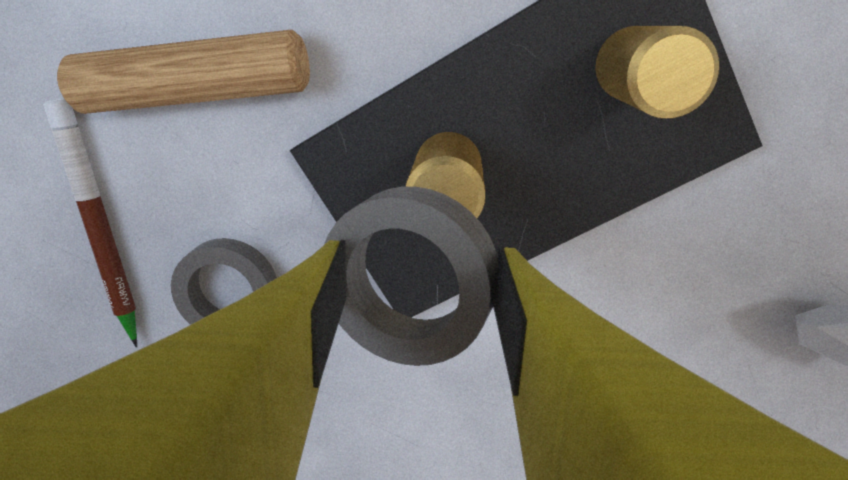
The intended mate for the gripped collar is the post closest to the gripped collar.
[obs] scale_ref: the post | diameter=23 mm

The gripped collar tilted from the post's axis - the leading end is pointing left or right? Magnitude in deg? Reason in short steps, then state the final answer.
Leading end at (416, 268)
10 mm back along its center line: (401, 285)
If it were straight, that would be at (413, 286)
The difference has a component of 11.5 px left
At about 4.51 px/mm, that's 11.5 / 4.51 = 2.5 mm
Its rear end leans asin(2.5 / 10) = 14° that way, so its leading end points right
Answer: 14° right
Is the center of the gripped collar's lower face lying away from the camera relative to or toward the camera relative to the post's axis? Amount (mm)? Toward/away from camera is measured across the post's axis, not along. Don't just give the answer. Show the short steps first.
Leading end at (416, 268), post at (444, 197)
Gap along the axis ≈ 31.8 mm
Pushed straight on, it lands at (425, 224)
Its miss has a component of 29.9 px away from the camera
Scale that way ≈ 3.33 px/mm
Offset = 29.9 / 3.33 = 9.0 mm
Answer: 9.0 mm away
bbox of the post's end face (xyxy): [411, 165, 478, 229]
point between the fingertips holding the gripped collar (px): (420, 274)
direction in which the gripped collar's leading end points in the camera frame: [0.32, -0.32, 0.89]
